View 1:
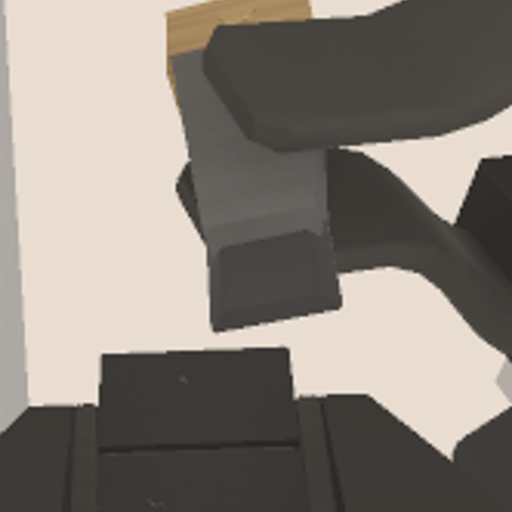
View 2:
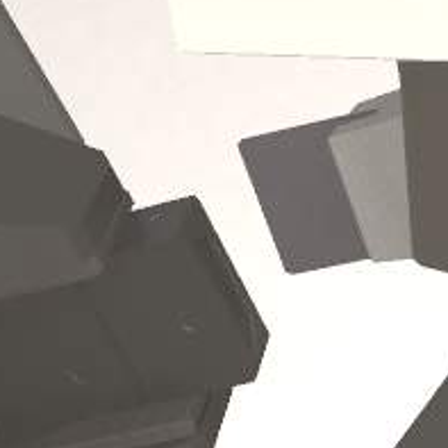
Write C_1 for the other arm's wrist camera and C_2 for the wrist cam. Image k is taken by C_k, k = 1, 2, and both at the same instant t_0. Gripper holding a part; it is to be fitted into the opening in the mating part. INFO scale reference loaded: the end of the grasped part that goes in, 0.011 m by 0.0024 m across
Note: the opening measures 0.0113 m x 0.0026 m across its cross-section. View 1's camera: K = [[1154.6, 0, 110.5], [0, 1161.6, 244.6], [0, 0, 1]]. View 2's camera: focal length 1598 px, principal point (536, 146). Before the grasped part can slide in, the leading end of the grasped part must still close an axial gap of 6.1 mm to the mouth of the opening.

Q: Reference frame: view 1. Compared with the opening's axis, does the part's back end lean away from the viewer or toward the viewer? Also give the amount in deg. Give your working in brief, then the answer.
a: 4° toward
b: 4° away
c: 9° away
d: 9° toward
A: Leading end at (274, 311)
30 mm back along its center line: (250, 106)
If it were straight, that would be at (248, 90)
The difference has a component of 16.3 px away from the viewer
At about 8.04 px/mm, that's 16.3 / 8.04 = 2.0 mm
Its back end leans asin(2.0 / 30) = 4° that way, so its leading end points toward the viewer
So: b
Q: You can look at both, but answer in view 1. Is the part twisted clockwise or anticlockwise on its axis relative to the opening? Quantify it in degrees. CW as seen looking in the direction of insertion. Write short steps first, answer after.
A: Across its leading end, its midline runs from (212, 323) to (336, 299)
Matched to the opening, that would run from (211, 314) to (337, 309)
So it's rolled about 12° clockwise
So: Clockwise, 12°
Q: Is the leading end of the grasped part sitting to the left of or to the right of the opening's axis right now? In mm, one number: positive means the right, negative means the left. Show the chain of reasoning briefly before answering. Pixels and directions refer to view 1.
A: Leading end at (274, 311), opening at (195, 370)
Gap along the axis ≈ 6.1 mm
Pushed straight in, it lands at (280, 370)
Its miss has a component of 85.6 px to the right
Scale that way ≈ 12.95 px/mm
Offset = 85.6 / 12.95 = 6.6 mm
So: 6.6
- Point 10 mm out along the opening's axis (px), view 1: (190, 278)
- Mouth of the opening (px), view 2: (229, 288)
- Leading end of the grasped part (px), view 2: (266, 203)
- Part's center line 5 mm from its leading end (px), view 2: (328, 189)
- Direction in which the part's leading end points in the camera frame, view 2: [-0.94, 0.21, 0.27]
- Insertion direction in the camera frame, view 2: [-0.95, 0.24, 0.21]
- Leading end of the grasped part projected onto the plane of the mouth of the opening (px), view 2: (191, 222)
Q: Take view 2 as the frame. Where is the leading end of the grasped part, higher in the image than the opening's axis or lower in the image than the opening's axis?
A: Higher
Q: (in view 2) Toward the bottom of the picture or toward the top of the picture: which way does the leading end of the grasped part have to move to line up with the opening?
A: Down
